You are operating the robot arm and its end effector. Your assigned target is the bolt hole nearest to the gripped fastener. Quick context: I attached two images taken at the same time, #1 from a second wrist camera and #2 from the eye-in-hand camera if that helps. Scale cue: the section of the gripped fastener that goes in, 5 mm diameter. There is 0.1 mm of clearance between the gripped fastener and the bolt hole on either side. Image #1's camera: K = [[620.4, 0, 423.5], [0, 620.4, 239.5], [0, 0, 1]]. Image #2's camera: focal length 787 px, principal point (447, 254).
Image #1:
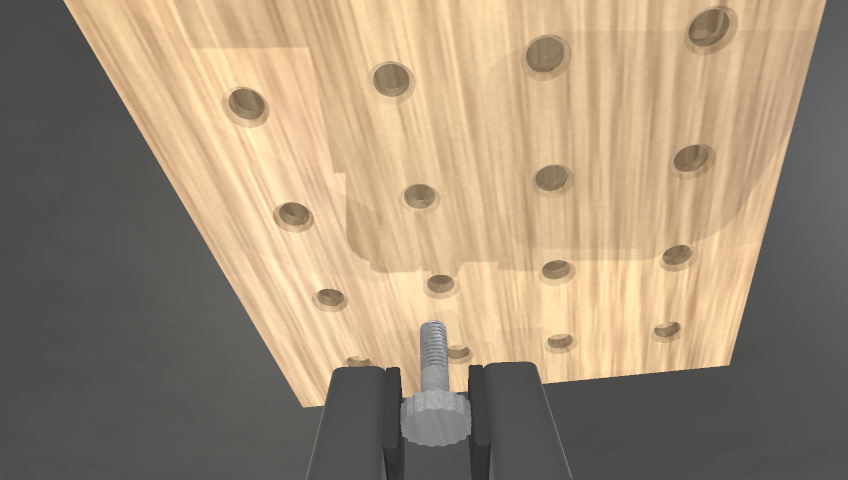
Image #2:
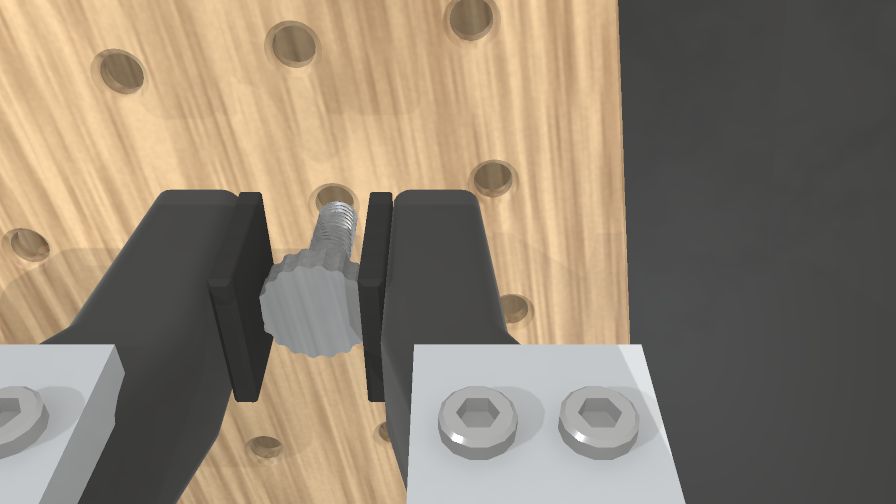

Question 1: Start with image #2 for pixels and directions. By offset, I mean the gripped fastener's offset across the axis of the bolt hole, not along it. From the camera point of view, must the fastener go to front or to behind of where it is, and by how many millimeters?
To behind, 2.9 mm
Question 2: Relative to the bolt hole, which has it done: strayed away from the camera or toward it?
toward
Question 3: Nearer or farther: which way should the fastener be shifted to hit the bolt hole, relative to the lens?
Farther
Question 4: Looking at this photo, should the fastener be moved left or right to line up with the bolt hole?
It should be moved left.
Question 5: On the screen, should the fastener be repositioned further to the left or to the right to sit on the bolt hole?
It should be repositioned further to the left.
